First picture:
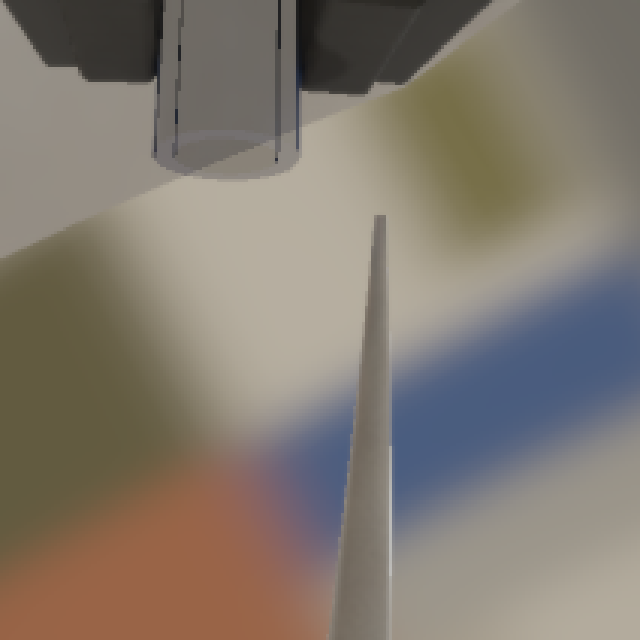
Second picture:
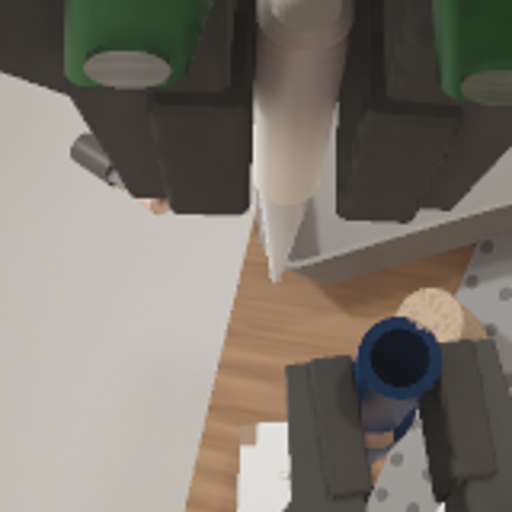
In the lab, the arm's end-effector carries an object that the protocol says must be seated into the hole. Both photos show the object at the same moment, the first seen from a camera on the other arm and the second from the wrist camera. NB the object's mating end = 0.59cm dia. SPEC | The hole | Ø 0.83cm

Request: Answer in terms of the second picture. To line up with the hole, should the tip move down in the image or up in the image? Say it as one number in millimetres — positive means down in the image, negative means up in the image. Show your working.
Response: Tip at (275, 278), hole at (400, 357)
Gap along the axis ≈ 0.2 mm
Pushed straight in, it lands at (275, 279)
Its miss has a component of 77.7 px up in the image
Scale that way ≈ 7.06 px/mm
Offset = 77.7 / 7.06 = 11.0 mm
Final answer: +11.0
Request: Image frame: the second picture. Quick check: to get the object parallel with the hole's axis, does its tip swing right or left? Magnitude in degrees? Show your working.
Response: Tip at (275, 278)
50 mm back along its center line: (290, 138)
If it were straight, that would be at (270, 137)
The difference has a component of 20.7 px right
At about 11.02 px/mm, that's 20.7 / 11.02 = 1.9 mm
Its back end leans asin(1.9 / 50) = 2° that way, so its tip points left
Final answer: 2 deg right
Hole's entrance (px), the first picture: (226, 156)
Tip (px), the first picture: (381, 216)
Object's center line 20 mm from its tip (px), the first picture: (372, 430)
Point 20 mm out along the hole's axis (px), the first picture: (218, 409)
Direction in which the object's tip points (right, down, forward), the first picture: [0.06, -1.00, 0.08]
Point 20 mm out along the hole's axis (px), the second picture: (418, 326)
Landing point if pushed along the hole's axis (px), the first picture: (380, 215)
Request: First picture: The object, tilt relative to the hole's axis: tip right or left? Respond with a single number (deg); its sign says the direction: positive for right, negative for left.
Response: +2
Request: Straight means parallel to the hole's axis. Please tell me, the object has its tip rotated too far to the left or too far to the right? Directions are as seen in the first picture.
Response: Too far to the right.
